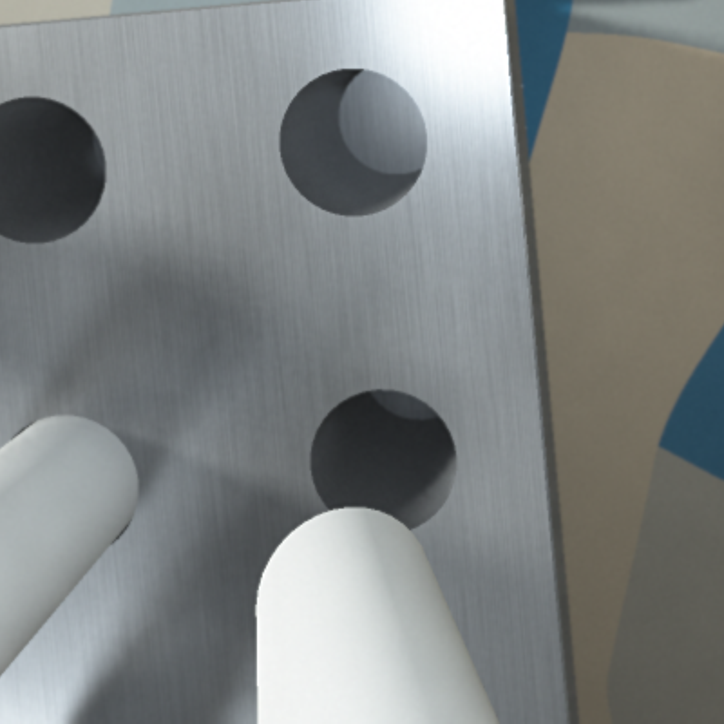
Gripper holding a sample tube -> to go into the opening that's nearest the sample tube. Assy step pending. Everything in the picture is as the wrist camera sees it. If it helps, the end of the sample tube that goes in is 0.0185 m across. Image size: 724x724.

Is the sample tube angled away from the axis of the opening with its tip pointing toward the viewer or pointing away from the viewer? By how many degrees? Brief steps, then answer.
Tip at (345, 593)
20 mm back along its center line: (365, 688)
If it were straight, that would be at (302, 719)
The difference has a component of 43.8 px toward the viewer
At about 11.1 px/mm, that's 43.8 / 11.1 = 3.9 mm
Its back end leans asin(3.9 / 20) = 11° that way, so its tip points away from the viewer
Answer: away, 11°
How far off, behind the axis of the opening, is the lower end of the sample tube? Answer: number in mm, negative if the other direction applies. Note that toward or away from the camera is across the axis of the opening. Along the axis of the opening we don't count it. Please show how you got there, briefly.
Tip at (345, 593), opening at (383, 462)
Gap along the axis ≈ 22.6 mm
Pushed straight in, it lands at (378, 497)
Its miss has a component of 34.6 px away from the viewer
Scale that way ≈ 7.6 px/mm
Offset = 34.6 / 7.6 = 4.6 mm
Answer: 4.6
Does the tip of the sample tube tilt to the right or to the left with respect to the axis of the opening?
left
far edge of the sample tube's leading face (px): (320, 673)
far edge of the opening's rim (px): (359, 530)
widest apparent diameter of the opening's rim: 147 px
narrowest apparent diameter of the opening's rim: 143 px
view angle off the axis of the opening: 25°
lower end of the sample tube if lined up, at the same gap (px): (351, 551)
